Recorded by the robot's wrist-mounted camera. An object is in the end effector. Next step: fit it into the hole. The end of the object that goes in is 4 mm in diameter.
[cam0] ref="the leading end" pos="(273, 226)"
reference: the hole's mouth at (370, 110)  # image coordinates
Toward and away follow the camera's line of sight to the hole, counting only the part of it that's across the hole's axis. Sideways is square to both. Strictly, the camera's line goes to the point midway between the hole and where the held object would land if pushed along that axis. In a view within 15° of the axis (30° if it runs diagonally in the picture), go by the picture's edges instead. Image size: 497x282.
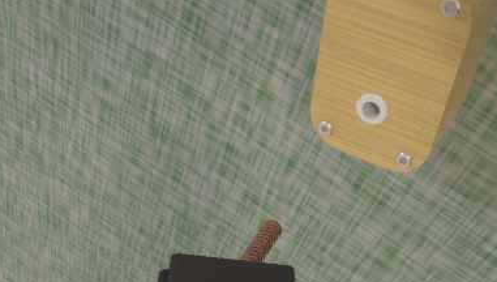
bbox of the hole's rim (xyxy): [361, 101, 379, 119]
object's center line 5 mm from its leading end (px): (263, 242)
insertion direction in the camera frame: [0.50, -0.62, 0.61]
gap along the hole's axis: 51.8 mm
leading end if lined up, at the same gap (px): (266, 234)
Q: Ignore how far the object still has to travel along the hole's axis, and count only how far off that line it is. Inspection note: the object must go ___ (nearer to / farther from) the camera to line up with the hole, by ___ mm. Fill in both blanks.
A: Farther from, 3.2 mm
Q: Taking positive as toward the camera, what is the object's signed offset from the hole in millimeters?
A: +3.2 mm
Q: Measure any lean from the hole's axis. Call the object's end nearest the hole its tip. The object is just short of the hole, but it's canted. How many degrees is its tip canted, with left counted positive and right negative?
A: +4°
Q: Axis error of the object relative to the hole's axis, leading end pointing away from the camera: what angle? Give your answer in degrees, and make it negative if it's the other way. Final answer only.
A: 4
